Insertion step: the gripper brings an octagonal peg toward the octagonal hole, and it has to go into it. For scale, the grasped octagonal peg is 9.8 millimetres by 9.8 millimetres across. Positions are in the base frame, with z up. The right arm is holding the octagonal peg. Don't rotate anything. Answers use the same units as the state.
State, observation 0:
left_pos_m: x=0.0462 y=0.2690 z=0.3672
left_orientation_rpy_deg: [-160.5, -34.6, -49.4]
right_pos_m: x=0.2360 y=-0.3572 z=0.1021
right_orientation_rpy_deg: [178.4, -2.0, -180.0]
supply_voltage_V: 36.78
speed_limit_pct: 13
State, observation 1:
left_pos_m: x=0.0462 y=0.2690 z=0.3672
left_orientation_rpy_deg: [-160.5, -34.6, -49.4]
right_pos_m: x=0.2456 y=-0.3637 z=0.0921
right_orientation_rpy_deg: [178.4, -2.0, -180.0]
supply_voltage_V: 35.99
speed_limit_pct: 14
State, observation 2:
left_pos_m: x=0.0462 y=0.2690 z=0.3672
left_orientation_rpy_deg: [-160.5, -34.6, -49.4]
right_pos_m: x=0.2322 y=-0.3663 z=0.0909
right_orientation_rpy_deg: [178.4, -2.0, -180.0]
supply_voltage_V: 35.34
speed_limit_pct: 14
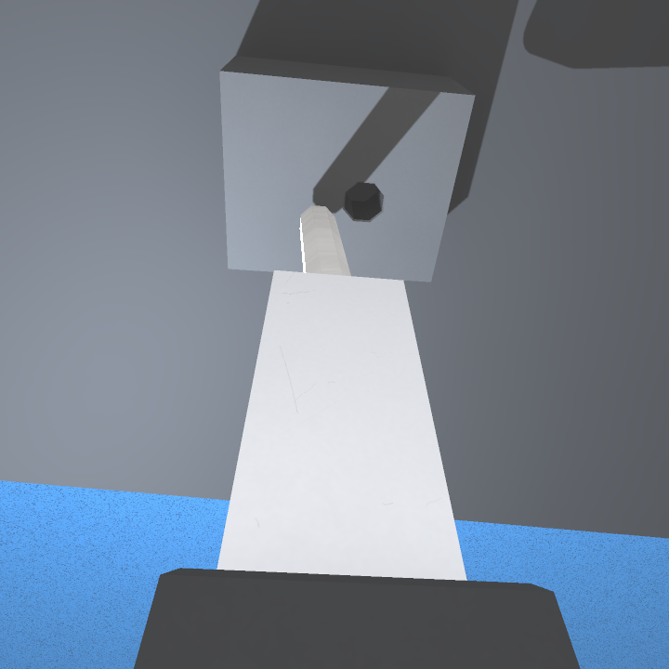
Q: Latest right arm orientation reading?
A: [178.4, -2.0, -180.0]
